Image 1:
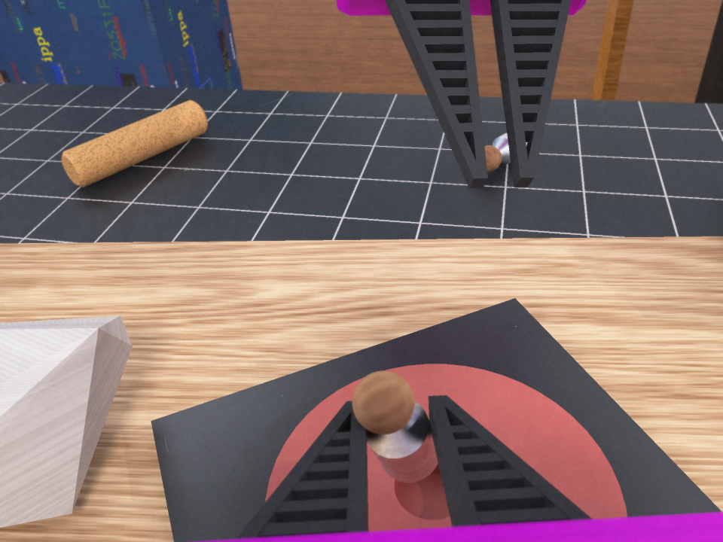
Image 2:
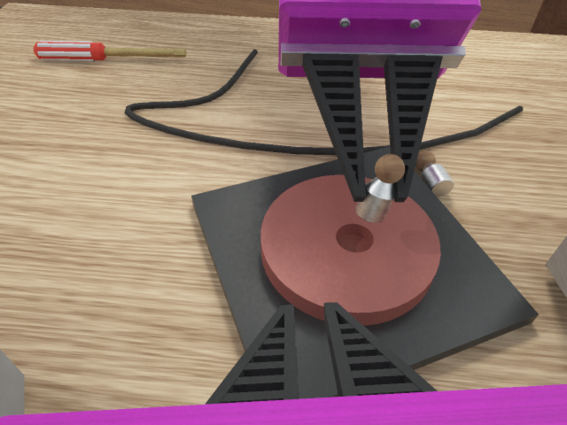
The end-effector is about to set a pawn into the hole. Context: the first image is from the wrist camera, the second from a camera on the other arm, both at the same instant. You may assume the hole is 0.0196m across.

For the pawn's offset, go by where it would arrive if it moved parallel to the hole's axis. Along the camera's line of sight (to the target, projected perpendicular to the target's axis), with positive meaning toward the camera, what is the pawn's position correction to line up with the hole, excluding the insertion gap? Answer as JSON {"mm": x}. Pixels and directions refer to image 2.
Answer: {"mm": 2.9}

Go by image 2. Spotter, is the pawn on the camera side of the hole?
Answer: No

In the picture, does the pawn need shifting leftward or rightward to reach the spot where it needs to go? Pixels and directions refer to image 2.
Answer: It needs shifting leftward.

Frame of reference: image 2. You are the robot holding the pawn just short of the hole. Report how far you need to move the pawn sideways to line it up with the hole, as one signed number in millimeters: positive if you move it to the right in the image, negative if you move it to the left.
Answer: -4.7 mm

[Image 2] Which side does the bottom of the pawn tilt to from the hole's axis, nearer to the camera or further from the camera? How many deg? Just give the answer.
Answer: 14 deg nearer

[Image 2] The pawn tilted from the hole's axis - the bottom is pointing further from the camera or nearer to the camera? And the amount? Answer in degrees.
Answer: 14 deg nearer

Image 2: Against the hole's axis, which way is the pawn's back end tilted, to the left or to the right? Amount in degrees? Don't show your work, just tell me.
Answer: 10 deg right

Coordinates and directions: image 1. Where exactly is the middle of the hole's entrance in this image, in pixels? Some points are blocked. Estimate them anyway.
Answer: x=431, y=486

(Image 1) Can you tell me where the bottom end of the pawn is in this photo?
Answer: x=410, y=453

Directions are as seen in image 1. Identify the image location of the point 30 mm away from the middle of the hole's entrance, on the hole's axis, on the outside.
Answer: x=431, y=412

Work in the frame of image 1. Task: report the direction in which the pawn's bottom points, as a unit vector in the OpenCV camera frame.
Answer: [0.28, 0.63, 0.73]

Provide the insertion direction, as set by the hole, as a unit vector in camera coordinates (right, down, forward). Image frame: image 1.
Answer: [0.06, 0.79, 0.61]

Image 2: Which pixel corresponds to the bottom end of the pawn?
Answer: x=369, y=214

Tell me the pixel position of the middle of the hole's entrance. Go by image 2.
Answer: x=354, y=237

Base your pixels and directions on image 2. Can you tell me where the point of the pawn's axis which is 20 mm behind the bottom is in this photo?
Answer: x=384, y=180

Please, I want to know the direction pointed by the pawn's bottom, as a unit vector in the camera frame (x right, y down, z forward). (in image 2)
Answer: [-0.24, 0.79, 0.57]

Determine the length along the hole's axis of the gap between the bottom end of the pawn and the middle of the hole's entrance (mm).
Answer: 16.5

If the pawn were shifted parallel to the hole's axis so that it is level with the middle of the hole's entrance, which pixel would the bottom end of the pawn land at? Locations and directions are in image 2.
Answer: x=364, y=235

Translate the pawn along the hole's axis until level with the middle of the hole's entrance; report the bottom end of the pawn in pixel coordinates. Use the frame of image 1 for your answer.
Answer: x=411, y=492

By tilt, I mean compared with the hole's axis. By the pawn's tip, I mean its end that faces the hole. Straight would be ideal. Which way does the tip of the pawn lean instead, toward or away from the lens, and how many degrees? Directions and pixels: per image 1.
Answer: Away from the lens, 12°

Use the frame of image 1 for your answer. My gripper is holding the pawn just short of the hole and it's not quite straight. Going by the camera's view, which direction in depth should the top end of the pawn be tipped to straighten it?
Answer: Away from the camera
